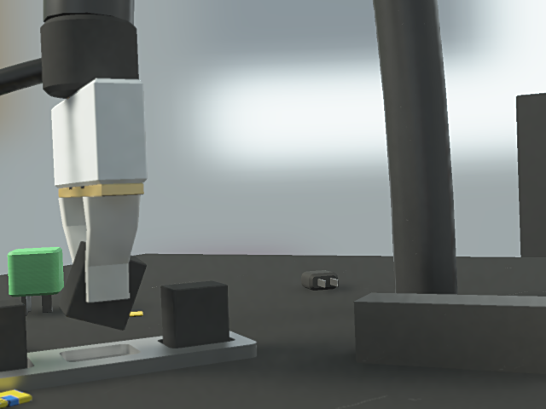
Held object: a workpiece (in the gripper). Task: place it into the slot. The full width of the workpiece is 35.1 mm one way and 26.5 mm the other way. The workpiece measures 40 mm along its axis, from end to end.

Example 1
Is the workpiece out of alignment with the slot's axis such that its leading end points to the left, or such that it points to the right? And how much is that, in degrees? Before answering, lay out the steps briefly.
Leading end at [90, 318]
10 mm back along its center line: [96, 301]
If it were straight, that would be at [90, 300]
The difference has a component of 6.5 px to the right
At about 1.79 px/mm, that's 6.5 / 1.79 = 3.6 mm
Its top leans asin(3.6 / 10) = 21° that way, so its leading end points to the left
Final answer: Left, 21°

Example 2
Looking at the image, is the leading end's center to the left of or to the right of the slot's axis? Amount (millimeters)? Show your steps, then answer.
Leading end at [90, 318], slot at [99, 352]
Gap along the axis ≈ 20.9 mm
Pushed straight in, it lands at [92, 354]
Its miss has a component of 7.3 px to the left
Scale that way ≈ 1.78 px/mm
Offset = 7.3 / 1.78 = 4.1 mm
Final answer: Left, 4.1 mm

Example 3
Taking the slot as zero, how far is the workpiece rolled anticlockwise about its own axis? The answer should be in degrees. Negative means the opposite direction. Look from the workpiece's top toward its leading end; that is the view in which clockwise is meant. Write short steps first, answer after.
Across its leading end, its midline runs from [62, 311] to [118, 325]
Matched to the slot, that would run from [62, 311] to [118, 325]
So it's rolled about 0°
Final answer: 0

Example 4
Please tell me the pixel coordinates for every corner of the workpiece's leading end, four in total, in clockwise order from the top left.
[58, 305], [113, 319], [123, 330], [66, 316]

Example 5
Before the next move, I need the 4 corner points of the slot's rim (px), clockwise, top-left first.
[57, 352], [127, 343], [143, 353], [68, 362]

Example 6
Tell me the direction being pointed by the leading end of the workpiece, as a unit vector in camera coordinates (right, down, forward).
[-0.32, 0.95, -0.03]

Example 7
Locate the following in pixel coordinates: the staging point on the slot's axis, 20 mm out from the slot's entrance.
[98, 318]
